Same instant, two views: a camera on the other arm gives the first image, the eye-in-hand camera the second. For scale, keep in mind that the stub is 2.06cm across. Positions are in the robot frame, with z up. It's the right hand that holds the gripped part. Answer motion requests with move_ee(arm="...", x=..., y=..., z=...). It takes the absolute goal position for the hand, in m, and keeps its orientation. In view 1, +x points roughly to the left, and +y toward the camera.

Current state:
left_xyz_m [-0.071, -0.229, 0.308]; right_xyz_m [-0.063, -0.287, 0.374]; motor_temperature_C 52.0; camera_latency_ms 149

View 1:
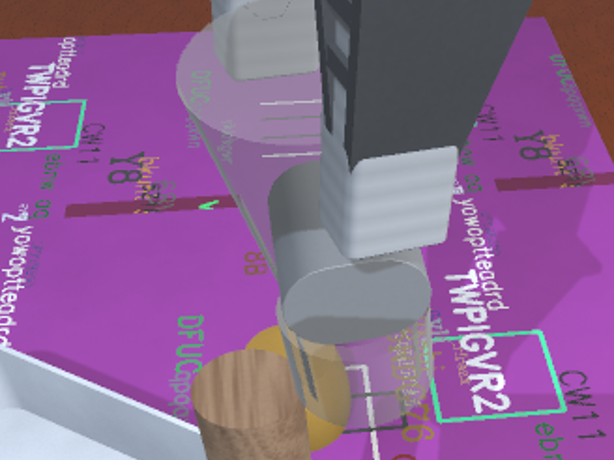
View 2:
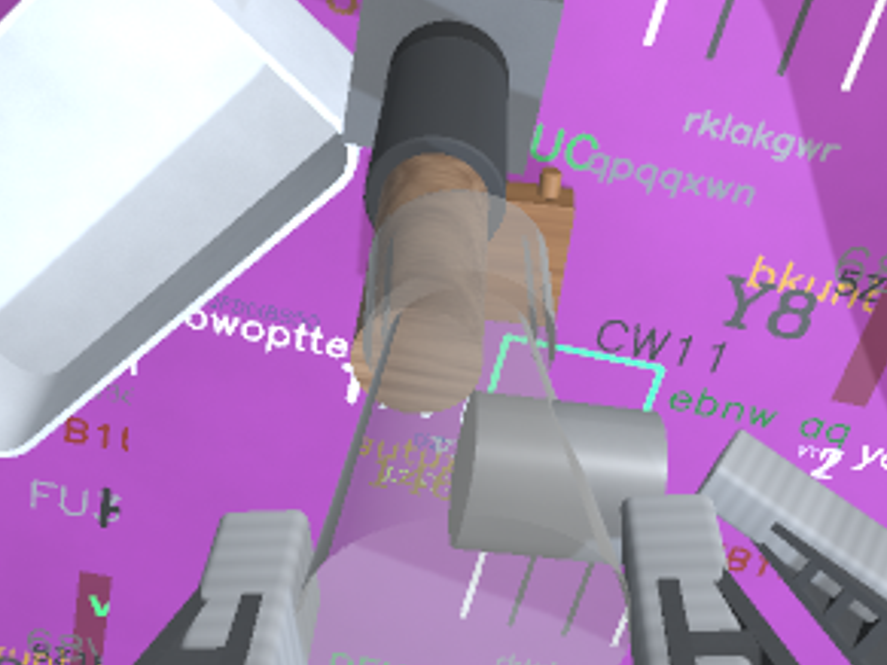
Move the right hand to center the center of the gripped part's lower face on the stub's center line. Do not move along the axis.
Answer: move_ee(arm="right", x=-0.041, y=-0.289, z=0.374)
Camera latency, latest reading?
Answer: 149 ms
